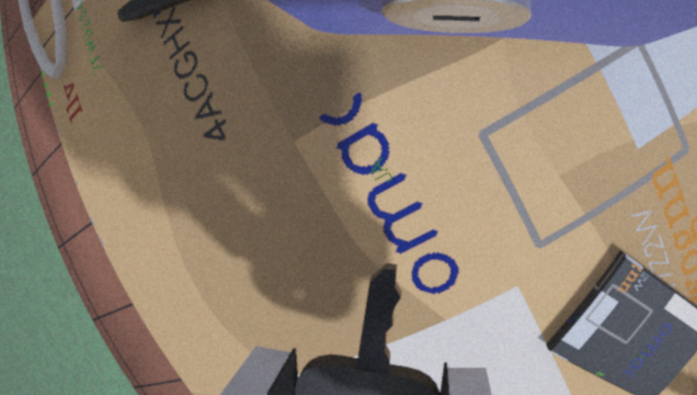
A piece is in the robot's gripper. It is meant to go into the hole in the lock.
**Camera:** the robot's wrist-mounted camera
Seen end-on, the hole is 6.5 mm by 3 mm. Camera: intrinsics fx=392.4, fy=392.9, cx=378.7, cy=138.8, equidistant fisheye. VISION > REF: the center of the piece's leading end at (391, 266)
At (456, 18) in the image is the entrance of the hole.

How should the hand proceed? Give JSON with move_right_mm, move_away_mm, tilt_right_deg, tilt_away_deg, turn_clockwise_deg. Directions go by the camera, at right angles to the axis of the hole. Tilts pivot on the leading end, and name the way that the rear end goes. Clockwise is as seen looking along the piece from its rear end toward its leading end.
{"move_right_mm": 8.2, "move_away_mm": -7.1, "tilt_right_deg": 6, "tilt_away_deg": 0, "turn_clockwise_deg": -3}
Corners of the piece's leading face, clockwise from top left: (386, 262), (397, 264), (396, 270), (385, 268)
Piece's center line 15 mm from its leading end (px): (378, 341)
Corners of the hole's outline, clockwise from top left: (432, 14), (481, 16), (479, 21), (433, 20)
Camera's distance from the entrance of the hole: 5.5 cm
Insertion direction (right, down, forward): [0.03, -1.00, -0.07]
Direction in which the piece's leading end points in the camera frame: [0.14, -0.99, -0.07]
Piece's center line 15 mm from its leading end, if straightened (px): (387, 342)
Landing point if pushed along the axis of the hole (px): (399, 27)
